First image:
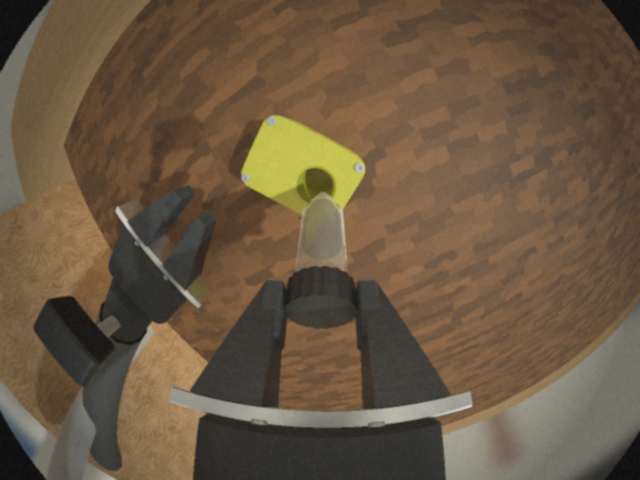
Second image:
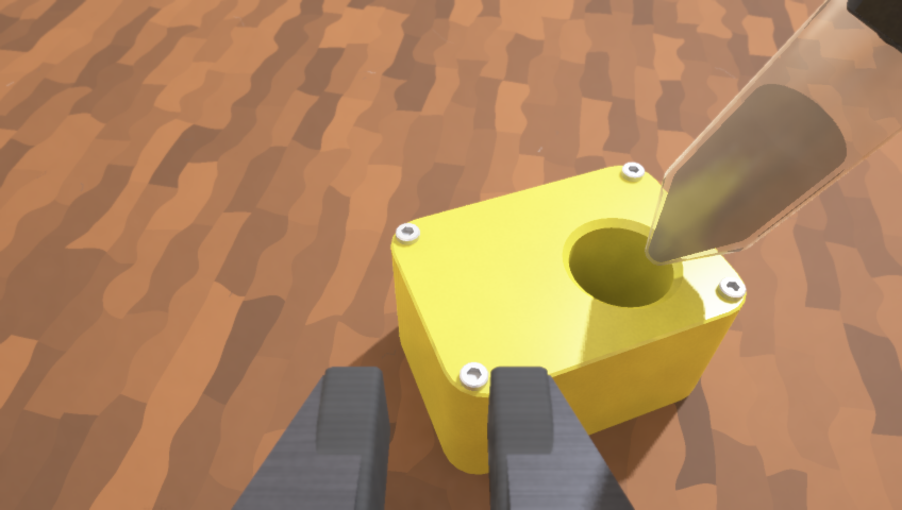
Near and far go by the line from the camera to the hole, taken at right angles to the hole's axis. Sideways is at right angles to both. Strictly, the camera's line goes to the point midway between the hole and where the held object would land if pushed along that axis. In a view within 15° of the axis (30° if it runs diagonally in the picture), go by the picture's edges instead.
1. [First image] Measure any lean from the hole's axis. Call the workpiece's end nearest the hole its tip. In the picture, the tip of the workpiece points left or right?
left
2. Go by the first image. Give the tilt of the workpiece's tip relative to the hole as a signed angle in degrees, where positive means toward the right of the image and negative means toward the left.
-4°
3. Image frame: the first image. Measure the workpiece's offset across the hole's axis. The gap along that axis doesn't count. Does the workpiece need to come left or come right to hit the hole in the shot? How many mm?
Left, 6 mm
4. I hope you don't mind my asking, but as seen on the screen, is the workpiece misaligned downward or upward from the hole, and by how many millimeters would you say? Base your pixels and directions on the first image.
Downward, 6 mm
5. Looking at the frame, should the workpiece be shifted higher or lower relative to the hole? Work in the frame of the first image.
Higher
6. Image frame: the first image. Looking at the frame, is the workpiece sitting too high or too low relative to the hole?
Too low
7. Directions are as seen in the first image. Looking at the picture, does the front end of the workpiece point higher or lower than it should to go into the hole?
higher
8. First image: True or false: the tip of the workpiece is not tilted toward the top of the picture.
False
